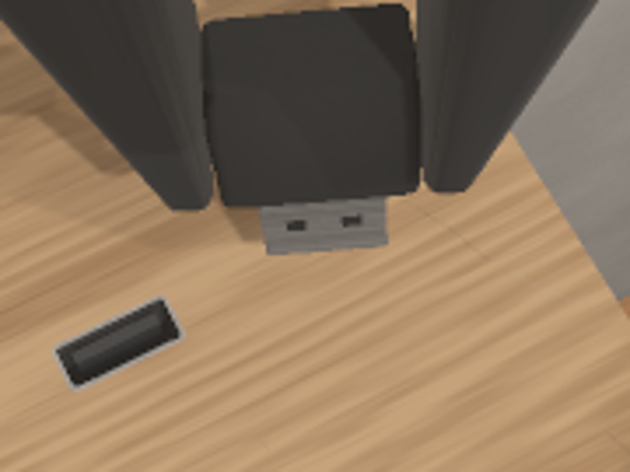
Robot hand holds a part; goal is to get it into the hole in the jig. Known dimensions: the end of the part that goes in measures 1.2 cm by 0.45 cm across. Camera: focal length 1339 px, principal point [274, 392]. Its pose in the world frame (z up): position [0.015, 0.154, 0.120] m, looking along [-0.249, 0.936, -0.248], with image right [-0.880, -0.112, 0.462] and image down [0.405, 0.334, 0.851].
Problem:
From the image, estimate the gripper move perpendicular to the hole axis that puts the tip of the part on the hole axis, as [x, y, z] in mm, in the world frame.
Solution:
[22.9, 2.9, -1.6]
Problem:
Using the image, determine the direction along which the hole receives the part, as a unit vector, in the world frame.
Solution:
[-0.13, 0.99, 0.00]
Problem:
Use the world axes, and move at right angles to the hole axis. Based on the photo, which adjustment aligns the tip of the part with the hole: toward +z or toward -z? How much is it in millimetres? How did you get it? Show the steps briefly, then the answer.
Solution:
Move to the right ≈ -22.1 mm, along [-0.93, -0.12, 0.36]
Move away from the viewer ≈ -6.8 mm, along [-0.36, -0.05, -0.93]
z: -22.1 × 0.36 + -6.8 × -0.93 = -1.6 mm
Final answer: -z, 1.6 mm
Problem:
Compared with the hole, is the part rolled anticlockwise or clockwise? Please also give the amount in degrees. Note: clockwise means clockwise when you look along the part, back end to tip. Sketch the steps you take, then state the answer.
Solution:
Across its tip, its midline runs from [266, 237] to [386, 227]
Matched to the hole, that would run from [272, 259] to [379, 206]
So it's rolled about 25° clockwise
Final answer: clockwise, 25°
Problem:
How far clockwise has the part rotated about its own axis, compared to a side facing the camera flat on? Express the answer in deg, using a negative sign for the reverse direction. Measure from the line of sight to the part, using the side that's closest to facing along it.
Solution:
2
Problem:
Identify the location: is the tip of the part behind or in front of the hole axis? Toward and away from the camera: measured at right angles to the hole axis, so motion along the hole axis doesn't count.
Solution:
behind
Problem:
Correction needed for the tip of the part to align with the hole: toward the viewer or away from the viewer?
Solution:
toward
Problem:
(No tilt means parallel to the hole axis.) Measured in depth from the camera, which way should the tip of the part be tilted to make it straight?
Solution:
Away from the camera
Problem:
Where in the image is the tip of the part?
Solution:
[326, 232]
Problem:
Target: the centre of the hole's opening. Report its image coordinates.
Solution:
[118, 343]
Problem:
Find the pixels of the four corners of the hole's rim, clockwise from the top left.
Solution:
[55, 349], [161, 298], [182, 336], [74, 388]
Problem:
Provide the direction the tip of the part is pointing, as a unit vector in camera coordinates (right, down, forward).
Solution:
[0.09, 0.39, 0.92]
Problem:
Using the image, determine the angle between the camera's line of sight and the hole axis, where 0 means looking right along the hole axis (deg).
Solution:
19°
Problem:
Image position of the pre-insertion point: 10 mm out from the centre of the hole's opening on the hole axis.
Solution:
[107, 310]
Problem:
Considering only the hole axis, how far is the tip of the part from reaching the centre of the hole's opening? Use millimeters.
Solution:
7.1 mm
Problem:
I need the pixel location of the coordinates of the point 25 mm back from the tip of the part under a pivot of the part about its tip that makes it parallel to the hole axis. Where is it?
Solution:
[337, 112]
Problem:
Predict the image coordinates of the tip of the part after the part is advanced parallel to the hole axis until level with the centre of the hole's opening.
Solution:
[323, 259]
